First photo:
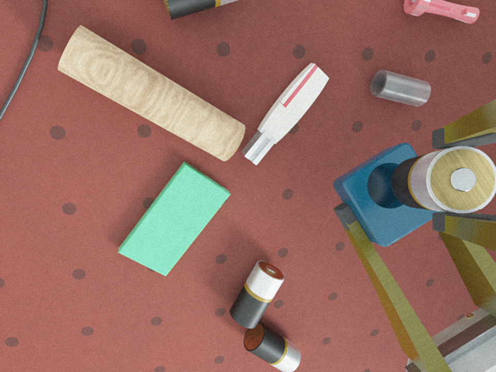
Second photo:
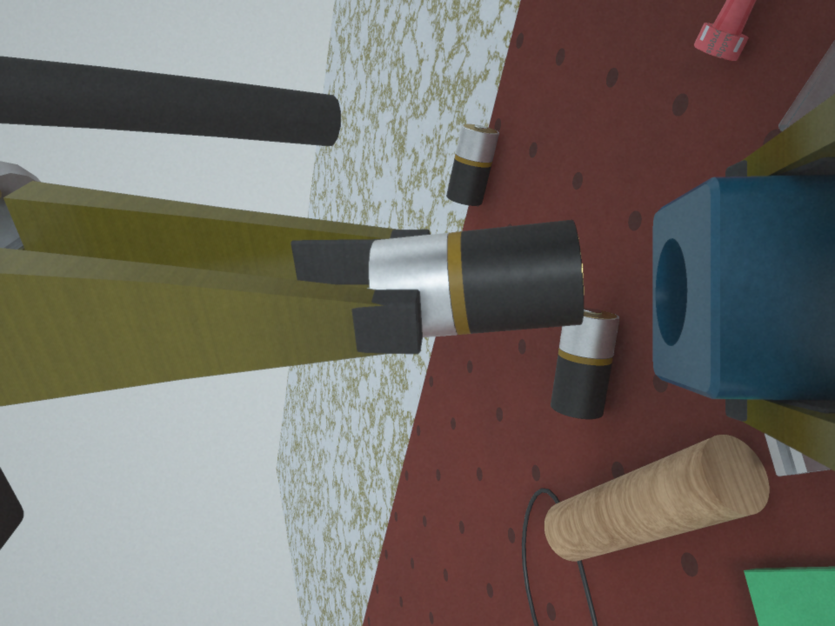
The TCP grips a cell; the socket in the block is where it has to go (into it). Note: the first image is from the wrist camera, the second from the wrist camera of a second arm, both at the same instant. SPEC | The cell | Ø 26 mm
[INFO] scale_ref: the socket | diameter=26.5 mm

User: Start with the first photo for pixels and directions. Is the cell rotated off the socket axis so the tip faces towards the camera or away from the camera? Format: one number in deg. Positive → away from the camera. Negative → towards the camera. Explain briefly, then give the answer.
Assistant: If it were straight, the cell would be seen about 24° from end-on
It's seen about 18° from end-on
Its rear end leans 24 - 18 = 6° towards the camera, so its tip points away from the camera
Final answer: 6
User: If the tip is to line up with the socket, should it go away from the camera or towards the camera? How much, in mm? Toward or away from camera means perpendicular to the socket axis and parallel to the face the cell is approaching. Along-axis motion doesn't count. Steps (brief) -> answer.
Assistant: The first photo: tip at (416, 182), socket at (390, 185)
The second photo: tip at (577, 272), socket at (670, 292)
Let g be the gap along the axis, d the offset away from the first photo's camera, and s the offset downward in the first photo
s ≈ -0.7 mm
In the first photo it looks 12.8 mm out along the axis: 0.35 g + 0.94 d = 12.8
In the second photo it looks 21.2 mm out along the axis: 0.96 g - 0.12 d - 0.24 s = 21.2
Solving: g = 22.6 mm, d = 5.2 mm
Final answer: 5.2 mm towards
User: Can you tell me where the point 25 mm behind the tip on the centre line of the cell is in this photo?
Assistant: (436, 181)
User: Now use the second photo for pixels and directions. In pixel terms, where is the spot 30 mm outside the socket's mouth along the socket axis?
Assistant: (546, 292)
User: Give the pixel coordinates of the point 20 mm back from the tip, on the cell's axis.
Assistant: (496, 279)
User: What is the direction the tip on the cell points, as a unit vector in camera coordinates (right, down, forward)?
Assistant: [0.98, -0.09, -0.15]
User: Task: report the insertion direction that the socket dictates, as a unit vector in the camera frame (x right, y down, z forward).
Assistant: [0.99, 0.00, -0.10]
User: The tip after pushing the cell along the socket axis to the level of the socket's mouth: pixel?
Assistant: (672, 271)
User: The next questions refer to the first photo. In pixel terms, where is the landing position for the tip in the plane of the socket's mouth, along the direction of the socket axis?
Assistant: (399, 183)
